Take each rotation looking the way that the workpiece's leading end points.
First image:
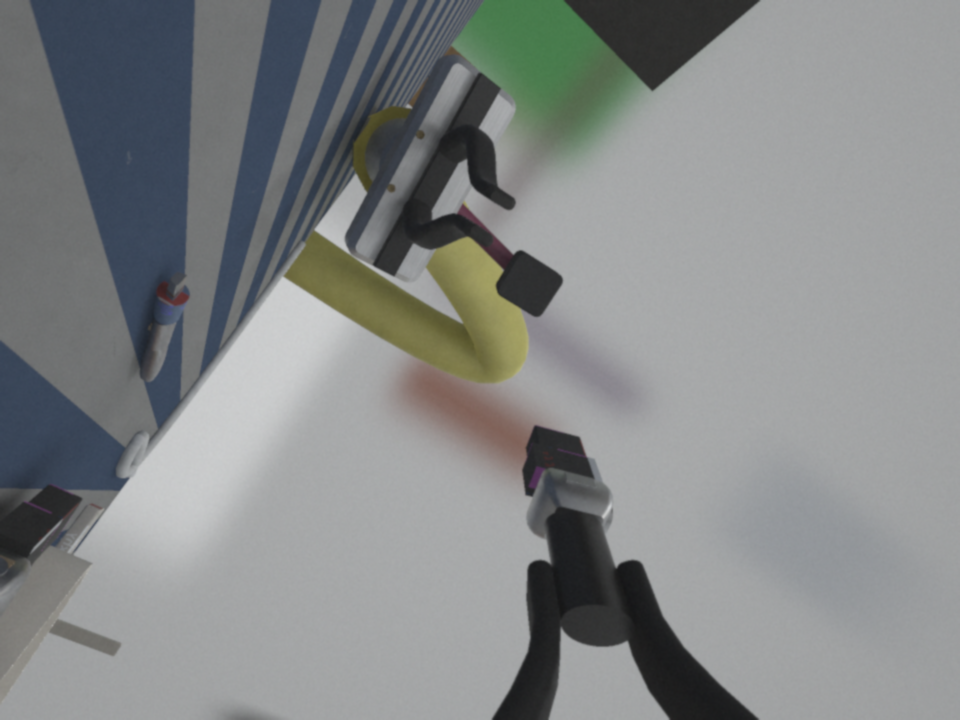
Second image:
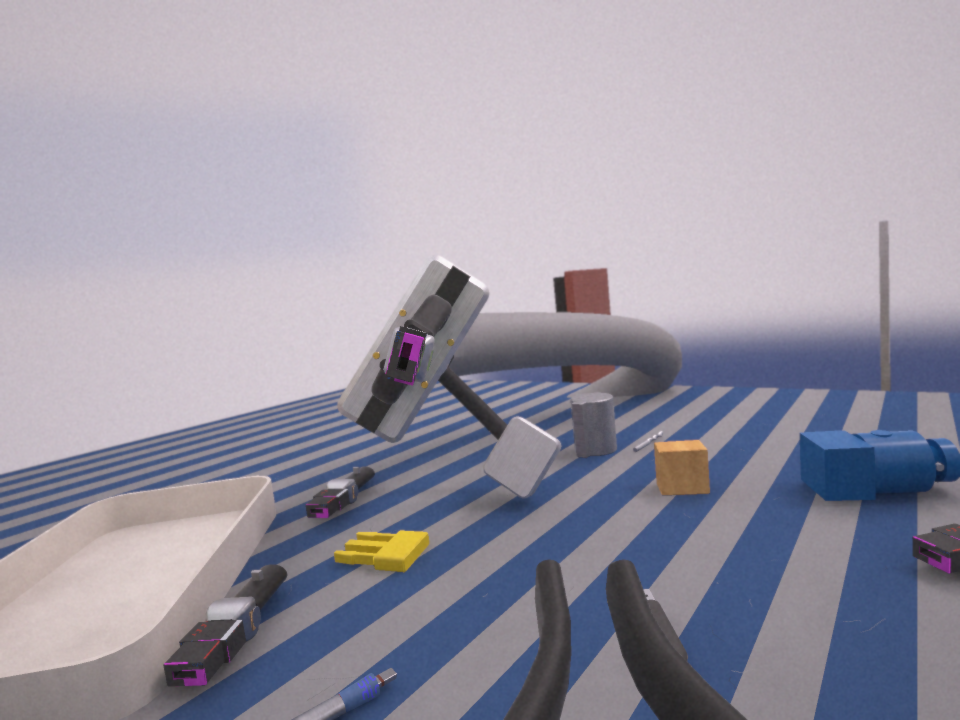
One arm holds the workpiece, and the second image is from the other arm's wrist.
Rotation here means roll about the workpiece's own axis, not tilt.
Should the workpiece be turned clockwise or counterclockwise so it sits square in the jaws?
Counterclockwise
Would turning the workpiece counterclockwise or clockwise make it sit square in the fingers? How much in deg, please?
Counterclockwise, 17°
